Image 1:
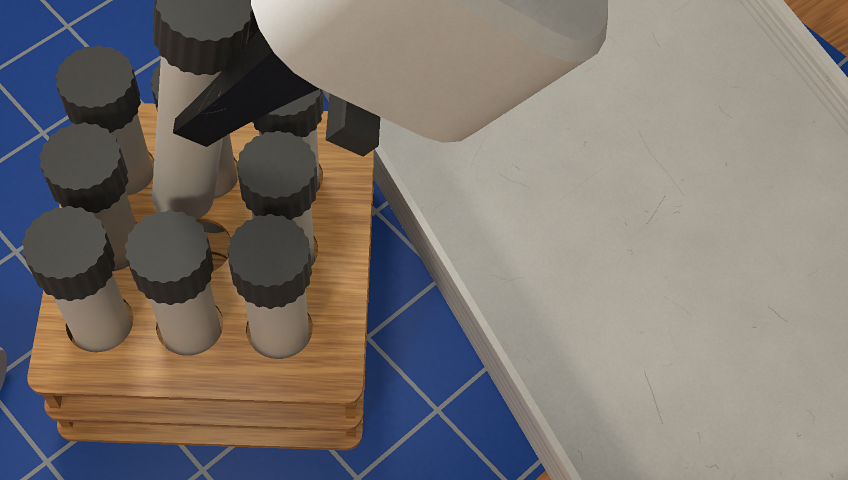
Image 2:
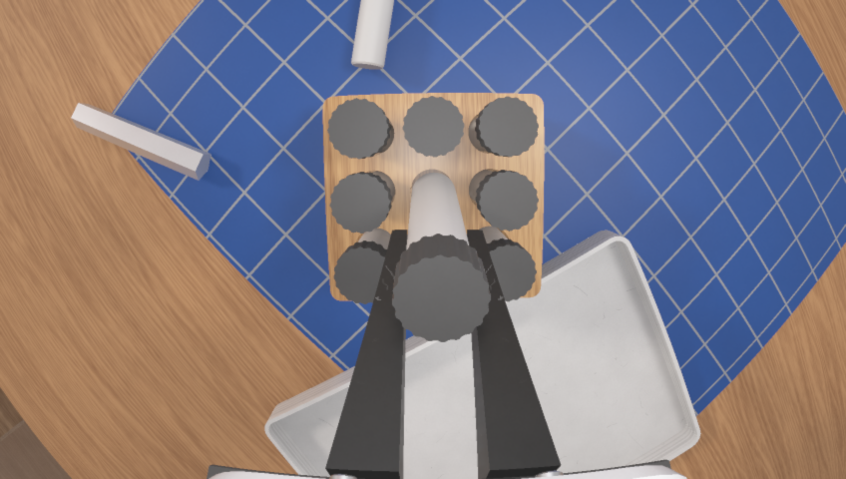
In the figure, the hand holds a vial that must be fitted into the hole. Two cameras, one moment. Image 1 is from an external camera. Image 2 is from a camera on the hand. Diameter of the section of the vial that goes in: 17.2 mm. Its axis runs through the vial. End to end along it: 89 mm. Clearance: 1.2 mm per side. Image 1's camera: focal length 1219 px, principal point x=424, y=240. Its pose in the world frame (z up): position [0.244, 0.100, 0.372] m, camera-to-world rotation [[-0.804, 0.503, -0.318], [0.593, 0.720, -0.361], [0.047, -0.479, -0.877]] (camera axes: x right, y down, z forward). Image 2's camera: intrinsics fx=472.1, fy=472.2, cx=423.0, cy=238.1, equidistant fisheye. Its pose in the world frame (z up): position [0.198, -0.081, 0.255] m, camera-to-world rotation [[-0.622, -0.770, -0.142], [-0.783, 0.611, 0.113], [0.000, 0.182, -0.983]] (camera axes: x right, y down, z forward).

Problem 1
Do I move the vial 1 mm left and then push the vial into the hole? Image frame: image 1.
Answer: Not yet. That move goes the wrong way. Swing the vial's back end 10 degrees left and 3 degrees away from the camera, pivoting on its tip. Move the vial 1 mm right. Then slide it straight in.
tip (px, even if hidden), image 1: x=182, y=197
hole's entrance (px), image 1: x=199, y=246
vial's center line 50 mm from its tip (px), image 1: x=193, y=98
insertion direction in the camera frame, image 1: [-0.05, 0.48, 0.88]
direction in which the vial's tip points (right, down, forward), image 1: [-0.22, 0.46, 0.86]
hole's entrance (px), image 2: x=432, y=190
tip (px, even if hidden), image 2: x=433, y=193
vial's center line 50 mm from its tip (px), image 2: x=437, y=238
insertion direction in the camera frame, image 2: [0.00, -0.18, 0.98]
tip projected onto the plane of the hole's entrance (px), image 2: x=432, y=187
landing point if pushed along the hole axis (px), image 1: x=194, y=245
